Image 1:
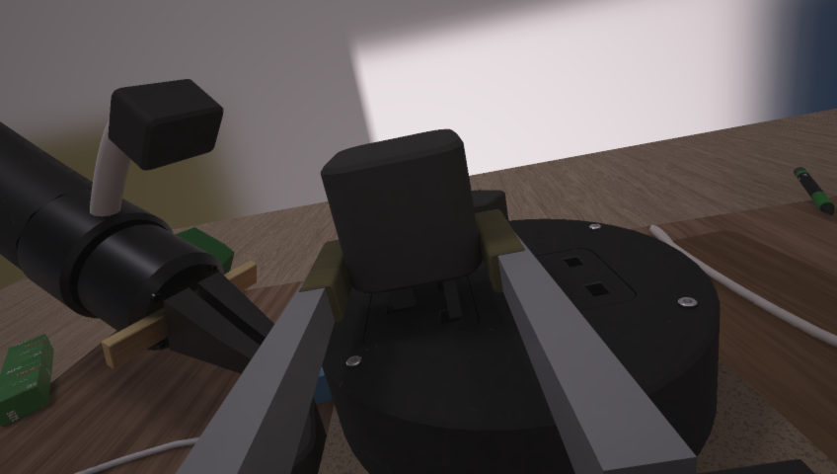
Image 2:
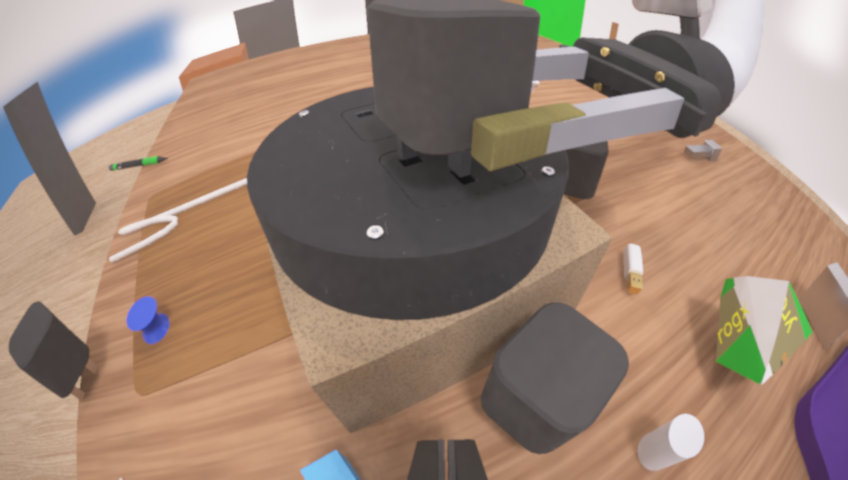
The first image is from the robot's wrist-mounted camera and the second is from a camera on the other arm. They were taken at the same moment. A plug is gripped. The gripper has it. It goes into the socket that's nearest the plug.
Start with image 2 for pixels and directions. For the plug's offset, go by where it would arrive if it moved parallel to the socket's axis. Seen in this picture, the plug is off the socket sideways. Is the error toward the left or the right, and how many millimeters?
Toward the left, 1 mm
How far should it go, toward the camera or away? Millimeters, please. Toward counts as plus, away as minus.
+2 mm
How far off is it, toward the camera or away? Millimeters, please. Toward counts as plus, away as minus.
-2 mm
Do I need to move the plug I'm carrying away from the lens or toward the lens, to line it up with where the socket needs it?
I need to move it toward the lens.
